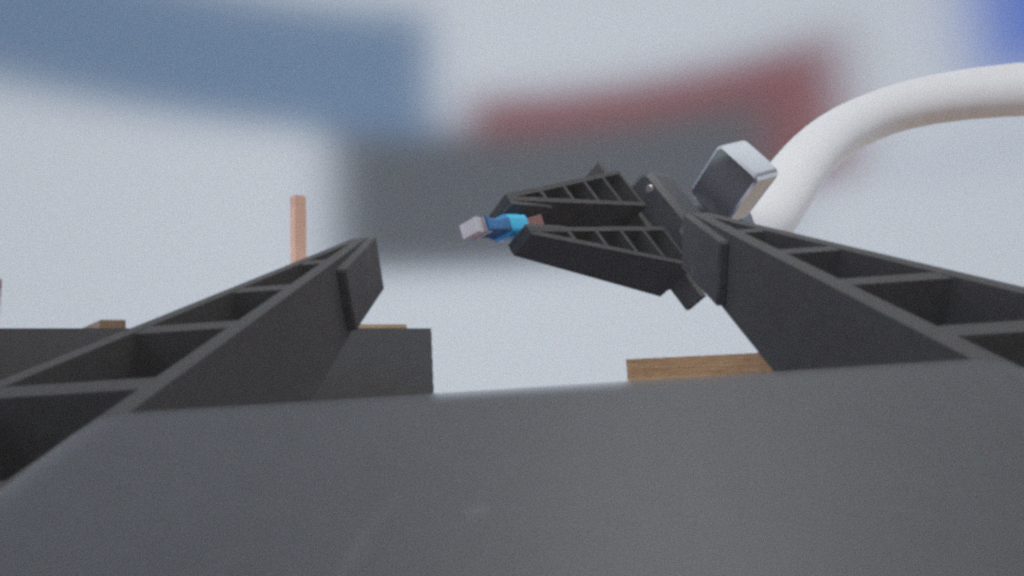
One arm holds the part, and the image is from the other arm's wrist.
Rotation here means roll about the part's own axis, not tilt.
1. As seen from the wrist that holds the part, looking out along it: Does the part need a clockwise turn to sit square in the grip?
Yes
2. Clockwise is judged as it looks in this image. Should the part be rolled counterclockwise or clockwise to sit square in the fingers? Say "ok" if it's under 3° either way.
Counterclockwise
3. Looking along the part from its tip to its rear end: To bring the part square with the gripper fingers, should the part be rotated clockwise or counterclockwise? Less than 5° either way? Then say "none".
Counterclockwise
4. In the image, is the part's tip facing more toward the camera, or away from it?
Toward
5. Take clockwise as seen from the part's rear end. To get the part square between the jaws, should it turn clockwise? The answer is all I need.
Yes
